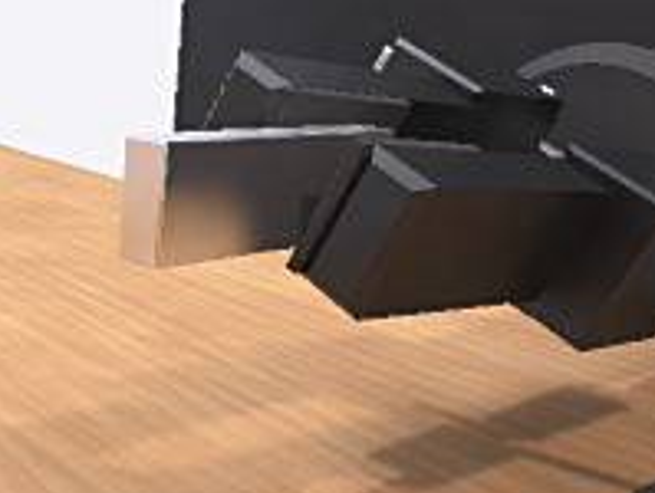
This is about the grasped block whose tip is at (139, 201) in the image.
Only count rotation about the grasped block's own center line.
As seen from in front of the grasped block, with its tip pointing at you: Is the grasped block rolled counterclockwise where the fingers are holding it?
Yes
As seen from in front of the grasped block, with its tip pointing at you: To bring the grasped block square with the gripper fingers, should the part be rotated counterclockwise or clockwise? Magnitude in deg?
Clockwise, 24°
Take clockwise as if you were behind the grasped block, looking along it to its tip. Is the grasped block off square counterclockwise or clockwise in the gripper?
Clockwise
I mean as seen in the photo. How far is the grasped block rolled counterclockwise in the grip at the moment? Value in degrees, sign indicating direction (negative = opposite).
24
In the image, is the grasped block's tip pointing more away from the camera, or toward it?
Toward
